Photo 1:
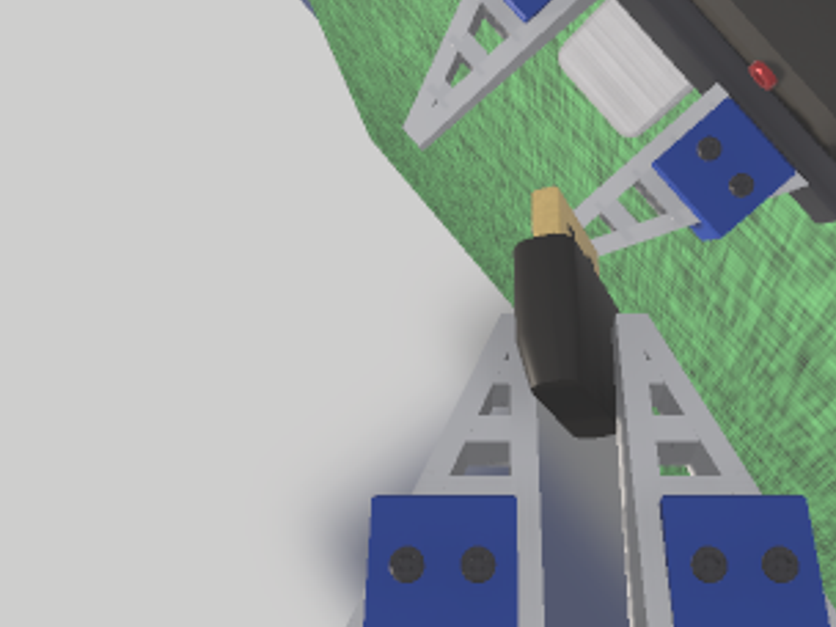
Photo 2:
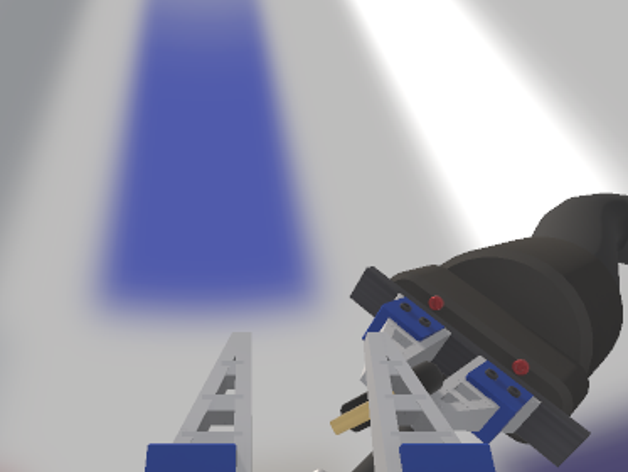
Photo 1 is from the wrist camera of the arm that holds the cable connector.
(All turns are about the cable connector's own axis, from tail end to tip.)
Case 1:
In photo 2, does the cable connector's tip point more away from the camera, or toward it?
Toward

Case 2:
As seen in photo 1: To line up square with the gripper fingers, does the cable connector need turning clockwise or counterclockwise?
Clockwise

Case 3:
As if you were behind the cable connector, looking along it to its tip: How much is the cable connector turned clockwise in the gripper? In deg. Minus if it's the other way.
-23
